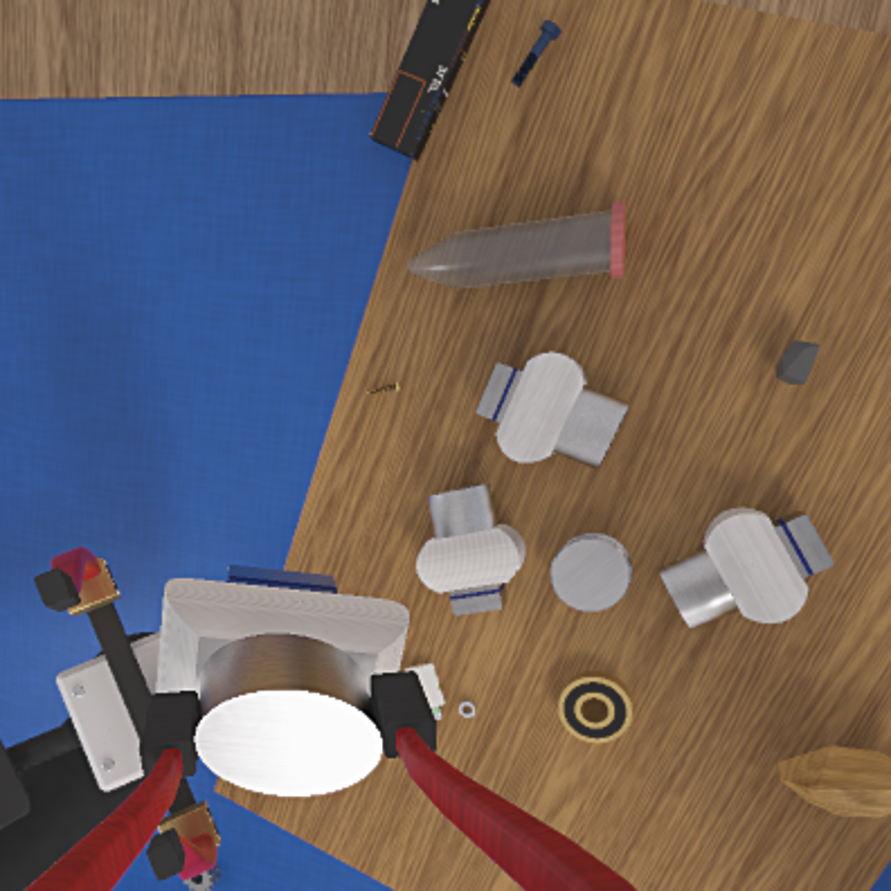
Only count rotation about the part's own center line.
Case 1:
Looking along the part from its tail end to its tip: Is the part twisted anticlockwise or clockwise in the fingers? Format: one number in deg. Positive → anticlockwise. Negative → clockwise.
-12
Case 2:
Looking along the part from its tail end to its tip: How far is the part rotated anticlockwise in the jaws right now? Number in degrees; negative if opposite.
-12
